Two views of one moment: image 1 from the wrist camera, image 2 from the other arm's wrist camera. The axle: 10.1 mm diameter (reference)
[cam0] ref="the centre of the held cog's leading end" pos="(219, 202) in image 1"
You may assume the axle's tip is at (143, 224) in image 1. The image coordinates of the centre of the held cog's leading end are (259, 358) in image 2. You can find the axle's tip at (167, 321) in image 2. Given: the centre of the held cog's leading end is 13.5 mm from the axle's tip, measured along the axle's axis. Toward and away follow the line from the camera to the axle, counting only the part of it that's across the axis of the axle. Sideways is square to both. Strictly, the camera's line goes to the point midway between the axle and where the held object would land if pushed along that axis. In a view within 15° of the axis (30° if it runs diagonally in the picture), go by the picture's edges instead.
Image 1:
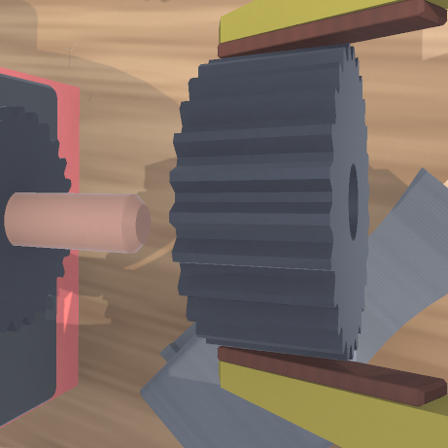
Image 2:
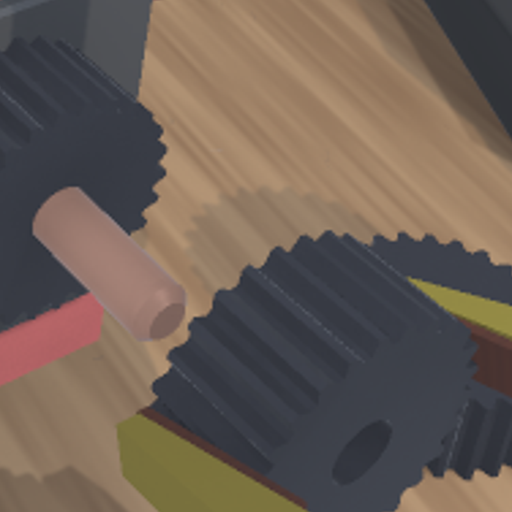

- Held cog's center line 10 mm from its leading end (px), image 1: (289, 202)
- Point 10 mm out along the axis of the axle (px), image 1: (202, 226)
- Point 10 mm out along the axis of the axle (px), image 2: (215, 369)
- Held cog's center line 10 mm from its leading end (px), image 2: (314, 409)
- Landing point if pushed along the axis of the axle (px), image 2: (192, 293)
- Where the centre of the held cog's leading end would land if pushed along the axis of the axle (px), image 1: (135, 200)
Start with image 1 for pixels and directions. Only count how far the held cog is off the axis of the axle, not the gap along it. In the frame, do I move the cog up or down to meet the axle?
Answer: down
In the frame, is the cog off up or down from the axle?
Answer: up
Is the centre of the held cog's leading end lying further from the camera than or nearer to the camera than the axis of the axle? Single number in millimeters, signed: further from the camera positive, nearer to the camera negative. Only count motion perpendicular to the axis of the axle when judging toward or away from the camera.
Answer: -4
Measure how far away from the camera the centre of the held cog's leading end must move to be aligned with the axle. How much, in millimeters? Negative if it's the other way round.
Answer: 4
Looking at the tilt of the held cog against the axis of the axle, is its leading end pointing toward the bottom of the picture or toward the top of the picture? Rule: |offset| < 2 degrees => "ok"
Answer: ok
